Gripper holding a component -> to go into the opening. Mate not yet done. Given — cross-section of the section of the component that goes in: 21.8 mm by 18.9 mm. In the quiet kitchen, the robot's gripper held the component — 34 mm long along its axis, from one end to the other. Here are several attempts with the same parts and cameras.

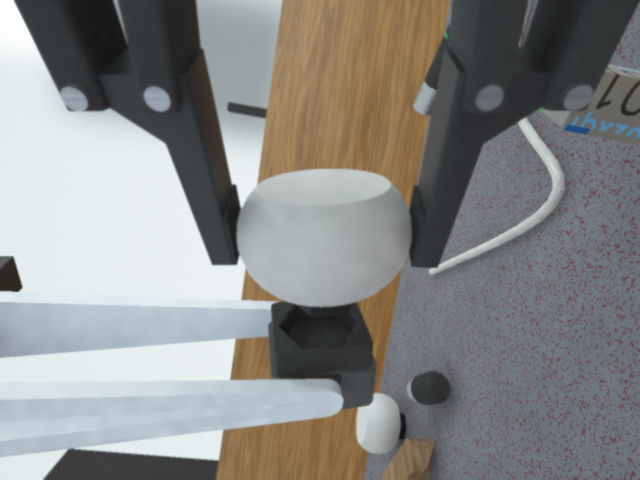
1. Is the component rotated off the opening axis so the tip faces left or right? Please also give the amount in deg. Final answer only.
2° right
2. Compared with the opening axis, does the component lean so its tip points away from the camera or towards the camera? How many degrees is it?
3° towards
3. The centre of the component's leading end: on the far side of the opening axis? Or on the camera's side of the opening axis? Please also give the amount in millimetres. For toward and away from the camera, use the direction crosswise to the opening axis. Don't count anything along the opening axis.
3.4 mm to the camera's side
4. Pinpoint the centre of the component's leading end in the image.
(326, 297)

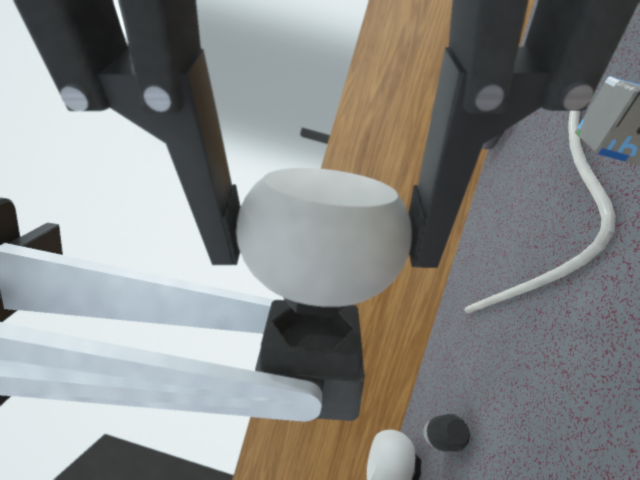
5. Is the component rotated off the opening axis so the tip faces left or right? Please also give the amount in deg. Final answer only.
4° left
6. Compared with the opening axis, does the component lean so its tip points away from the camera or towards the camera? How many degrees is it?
1° away
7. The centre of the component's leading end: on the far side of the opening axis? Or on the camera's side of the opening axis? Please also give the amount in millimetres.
2.1 mm to the camera's side
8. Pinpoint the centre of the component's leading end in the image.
(315, 297)
